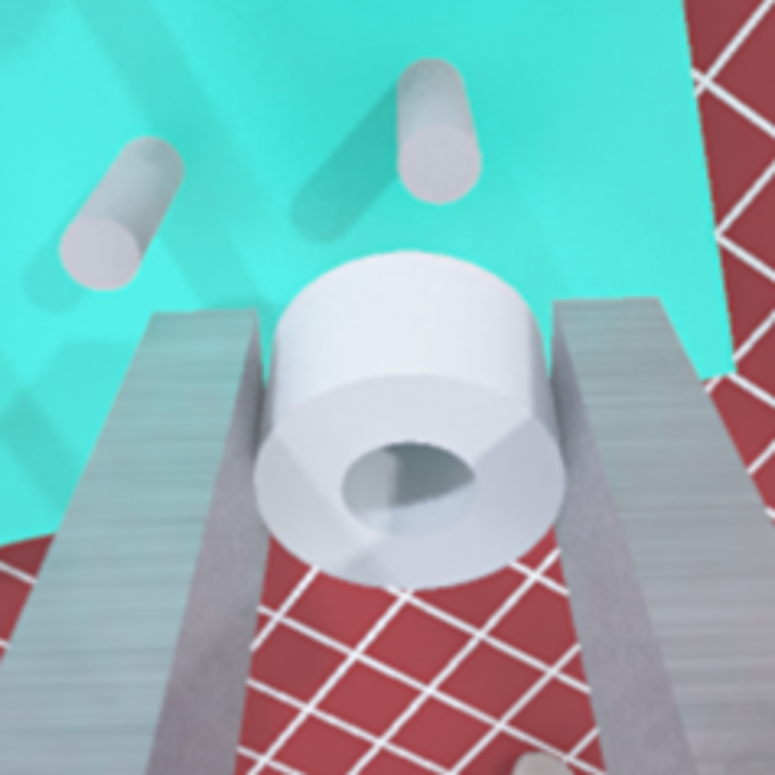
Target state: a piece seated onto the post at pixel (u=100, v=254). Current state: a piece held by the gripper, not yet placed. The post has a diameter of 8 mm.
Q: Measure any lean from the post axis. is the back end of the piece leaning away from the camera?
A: yes
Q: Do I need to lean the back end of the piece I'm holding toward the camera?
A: Yes.
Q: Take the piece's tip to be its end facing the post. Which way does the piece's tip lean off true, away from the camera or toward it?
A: Toward
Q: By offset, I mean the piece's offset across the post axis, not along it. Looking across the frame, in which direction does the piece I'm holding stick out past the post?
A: To the right.
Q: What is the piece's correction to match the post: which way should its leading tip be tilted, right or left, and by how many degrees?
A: Right, 3 degrees
